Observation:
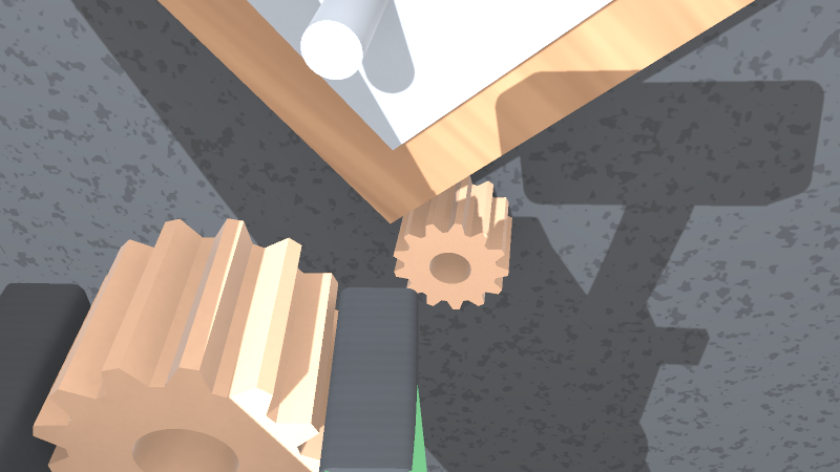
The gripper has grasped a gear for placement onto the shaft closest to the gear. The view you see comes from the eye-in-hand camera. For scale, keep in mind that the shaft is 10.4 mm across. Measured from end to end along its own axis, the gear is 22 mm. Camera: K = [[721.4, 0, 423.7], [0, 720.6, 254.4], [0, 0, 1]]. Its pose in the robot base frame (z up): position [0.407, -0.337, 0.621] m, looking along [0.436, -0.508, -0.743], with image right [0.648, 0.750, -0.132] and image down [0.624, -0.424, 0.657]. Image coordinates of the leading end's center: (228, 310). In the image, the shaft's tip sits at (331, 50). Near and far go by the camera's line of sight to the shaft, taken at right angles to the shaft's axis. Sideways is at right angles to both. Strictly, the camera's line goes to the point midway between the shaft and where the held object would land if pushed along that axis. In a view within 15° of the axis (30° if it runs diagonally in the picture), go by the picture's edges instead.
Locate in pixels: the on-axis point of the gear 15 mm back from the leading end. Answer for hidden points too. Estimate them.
(201, 404)
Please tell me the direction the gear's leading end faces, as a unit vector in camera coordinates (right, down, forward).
[0.00, -0.66, 0.75]
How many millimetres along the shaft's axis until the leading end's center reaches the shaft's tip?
46.6 mm
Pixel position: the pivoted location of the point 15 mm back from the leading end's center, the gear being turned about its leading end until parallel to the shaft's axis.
(184, 404)
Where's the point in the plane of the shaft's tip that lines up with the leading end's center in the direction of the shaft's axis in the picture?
(316, 122)
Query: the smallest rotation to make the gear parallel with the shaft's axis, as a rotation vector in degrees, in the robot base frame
[6, -5, 0]
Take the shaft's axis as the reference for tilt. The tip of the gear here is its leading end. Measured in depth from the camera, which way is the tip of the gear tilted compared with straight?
Away from the camera
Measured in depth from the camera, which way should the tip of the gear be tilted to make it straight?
Toward the camera
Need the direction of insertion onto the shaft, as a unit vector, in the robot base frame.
[0.00, 0.00, -1.00]
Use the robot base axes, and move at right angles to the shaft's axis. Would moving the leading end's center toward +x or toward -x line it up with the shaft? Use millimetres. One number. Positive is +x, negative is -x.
-7.8
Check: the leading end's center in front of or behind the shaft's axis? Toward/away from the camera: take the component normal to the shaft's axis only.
Behind
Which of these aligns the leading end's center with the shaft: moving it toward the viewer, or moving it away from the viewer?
Toward
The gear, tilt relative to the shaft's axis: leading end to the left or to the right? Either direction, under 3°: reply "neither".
Left
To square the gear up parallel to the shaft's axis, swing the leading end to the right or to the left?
Right
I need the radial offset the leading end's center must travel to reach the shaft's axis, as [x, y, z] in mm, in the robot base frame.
[-7.8, 12.0, 0.0]
